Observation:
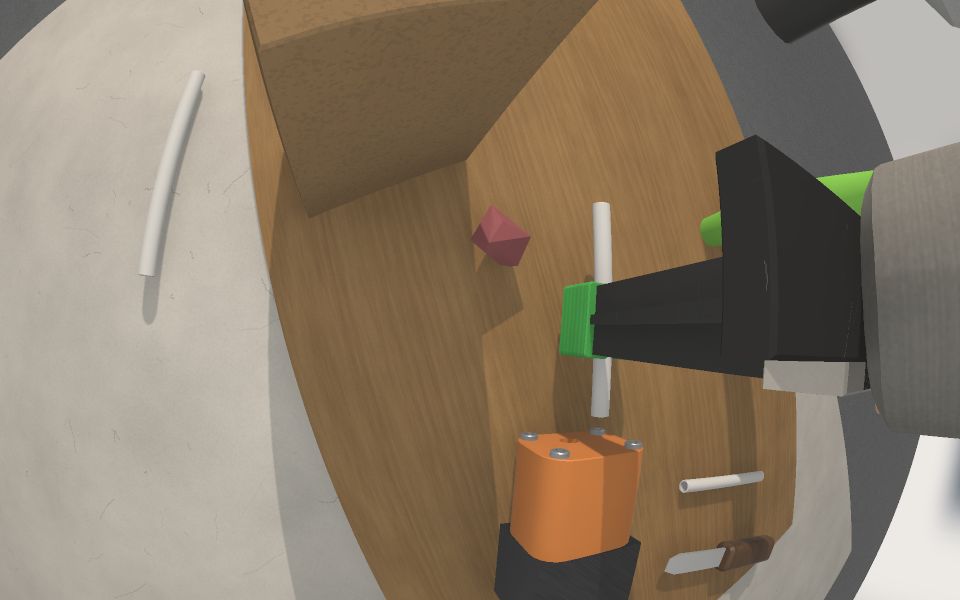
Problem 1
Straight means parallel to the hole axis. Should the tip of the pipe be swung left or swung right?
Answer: It should be swung left.

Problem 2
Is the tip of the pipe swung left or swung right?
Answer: It's swung right.

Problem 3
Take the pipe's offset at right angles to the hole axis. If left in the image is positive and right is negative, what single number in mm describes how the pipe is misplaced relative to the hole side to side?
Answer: -10.7 mm

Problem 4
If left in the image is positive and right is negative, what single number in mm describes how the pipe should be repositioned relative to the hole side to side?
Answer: +10.7 mm

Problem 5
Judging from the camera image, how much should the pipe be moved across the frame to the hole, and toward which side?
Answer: 10.7 mm toward the left

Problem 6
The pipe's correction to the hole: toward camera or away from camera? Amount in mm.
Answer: Toward camera, 3.3 mm.

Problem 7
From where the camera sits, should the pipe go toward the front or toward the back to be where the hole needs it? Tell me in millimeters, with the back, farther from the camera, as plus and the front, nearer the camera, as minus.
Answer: -3.3 mm

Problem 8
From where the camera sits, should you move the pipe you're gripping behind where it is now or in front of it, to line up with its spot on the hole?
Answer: In front

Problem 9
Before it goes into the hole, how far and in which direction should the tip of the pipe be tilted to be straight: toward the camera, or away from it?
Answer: 2° toward the camera

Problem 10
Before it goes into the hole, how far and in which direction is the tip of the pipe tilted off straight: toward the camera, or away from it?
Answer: 2° away from the camera
